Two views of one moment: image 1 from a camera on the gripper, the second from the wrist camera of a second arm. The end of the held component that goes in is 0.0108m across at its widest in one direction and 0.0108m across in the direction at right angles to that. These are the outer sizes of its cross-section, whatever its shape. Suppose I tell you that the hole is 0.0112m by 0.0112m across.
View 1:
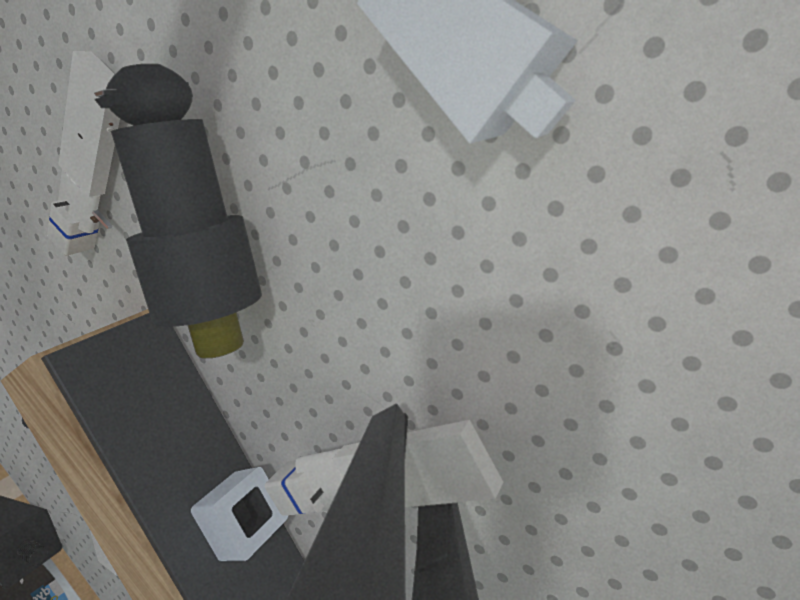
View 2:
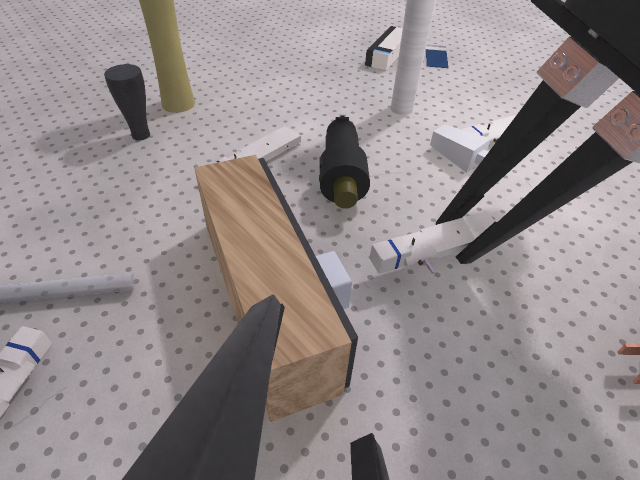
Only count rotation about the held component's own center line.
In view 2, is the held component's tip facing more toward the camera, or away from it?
Toward
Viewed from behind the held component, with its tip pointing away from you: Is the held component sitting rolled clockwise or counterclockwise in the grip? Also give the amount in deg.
Clockwise, 8 degrees
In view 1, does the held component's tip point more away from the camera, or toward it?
Away
